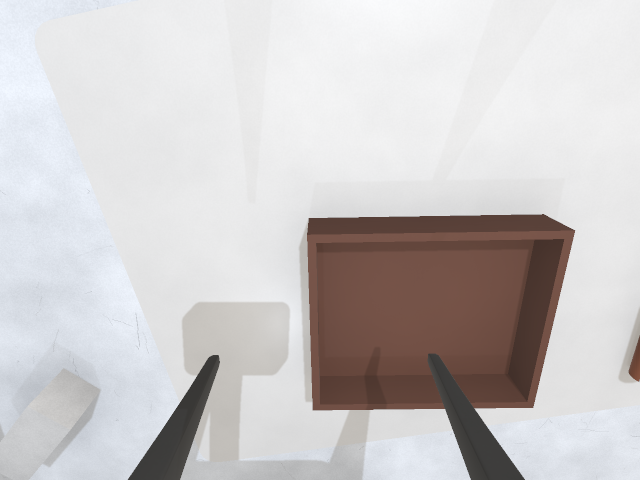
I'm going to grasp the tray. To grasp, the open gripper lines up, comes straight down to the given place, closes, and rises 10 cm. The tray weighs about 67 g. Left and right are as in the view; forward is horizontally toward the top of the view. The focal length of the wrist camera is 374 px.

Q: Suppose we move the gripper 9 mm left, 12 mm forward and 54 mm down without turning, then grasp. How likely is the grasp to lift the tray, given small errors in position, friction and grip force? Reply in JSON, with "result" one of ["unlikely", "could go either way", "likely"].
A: {"result": "likely"}

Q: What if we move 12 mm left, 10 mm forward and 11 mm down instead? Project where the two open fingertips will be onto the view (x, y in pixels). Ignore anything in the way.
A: (194, 320) and (393, 318)

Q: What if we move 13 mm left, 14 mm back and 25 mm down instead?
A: (206, 349) and (381, 348)

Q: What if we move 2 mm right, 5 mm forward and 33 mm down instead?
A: (241, 303) and (415, 301)
